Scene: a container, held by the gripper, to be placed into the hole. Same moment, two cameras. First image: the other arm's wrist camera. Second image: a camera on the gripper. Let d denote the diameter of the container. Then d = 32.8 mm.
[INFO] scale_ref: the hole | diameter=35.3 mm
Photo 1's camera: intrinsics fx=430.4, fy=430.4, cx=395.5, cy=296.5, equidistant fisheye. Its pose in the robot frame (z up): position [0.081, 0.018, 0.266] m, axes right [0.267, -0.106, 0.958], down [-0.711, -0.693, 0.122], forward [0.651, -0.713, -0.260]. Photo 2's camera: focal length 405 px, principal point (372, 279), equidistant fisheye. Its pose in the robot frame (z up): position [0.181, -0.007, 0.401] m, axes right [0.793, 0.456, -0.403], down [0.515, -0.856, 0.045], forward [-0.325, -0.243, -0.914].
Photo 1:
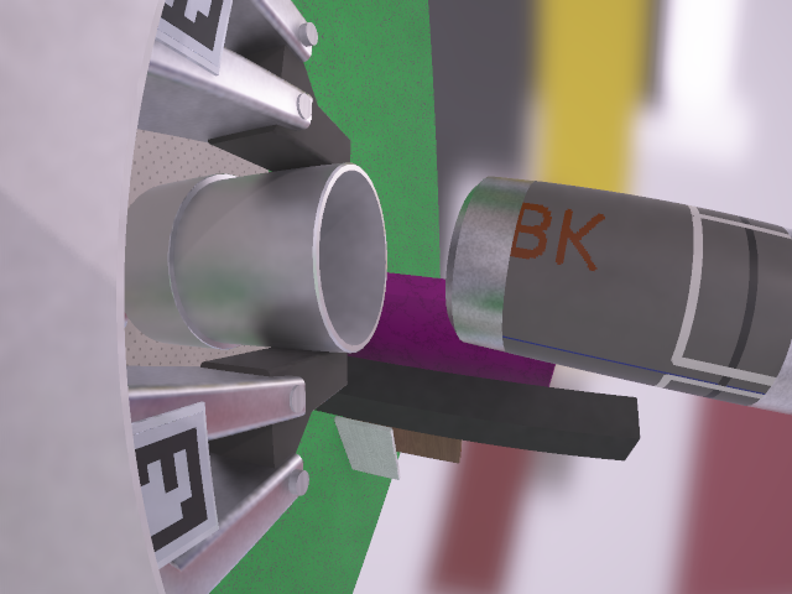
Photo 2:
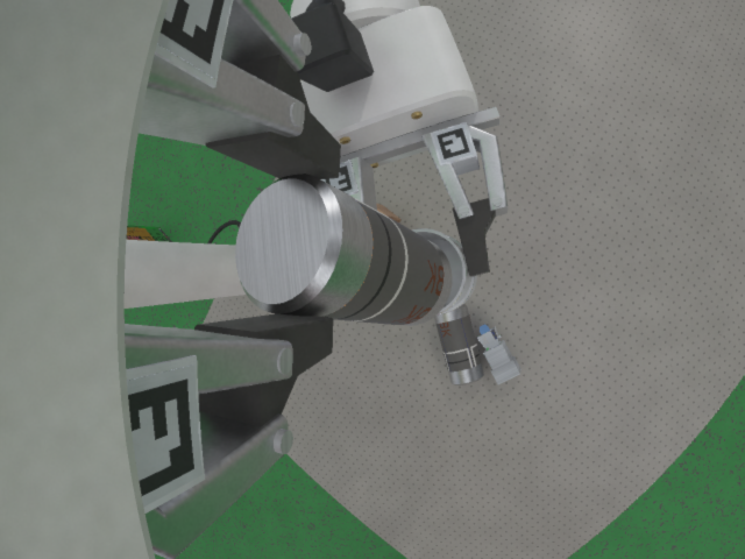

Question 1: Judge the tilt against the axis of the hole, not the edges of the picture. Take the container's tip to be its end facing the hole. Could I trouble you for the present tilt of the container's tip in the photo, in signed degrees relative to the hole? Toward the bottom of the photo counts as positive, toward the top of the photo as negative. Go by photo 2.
+8°

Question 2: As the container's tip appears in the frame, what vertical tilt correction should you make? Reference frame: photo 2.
Tip tilted up

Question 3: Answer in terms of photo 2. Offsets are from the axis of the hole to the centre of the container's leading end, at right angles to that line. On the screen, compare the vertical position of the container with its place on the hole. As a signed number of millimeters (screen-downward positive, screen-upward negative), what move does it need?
-4 mm

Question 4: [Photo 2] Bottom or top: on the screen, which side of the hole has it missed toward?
bottom
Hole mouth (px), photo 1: (358, 257)
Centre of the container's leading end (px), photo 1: (473, 258)
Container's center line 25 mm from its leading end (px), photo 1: (600, 281)
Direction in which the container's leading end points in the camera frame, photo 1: [-0.87, -0.19, 0.45]
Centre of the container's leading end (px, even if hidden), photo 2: (412, 281)
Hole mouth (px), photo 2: (421, 272)
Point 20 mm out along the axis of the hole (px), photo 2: (411, 271)
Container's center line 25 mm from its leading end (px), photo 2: (379, 271)
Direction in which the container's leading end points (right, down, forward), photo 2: [0.50, 0.14, 0.85]
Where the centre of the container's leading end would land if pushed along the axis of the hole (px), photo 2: (423, 281)
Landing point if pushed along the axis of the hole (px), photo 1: (365, 259)
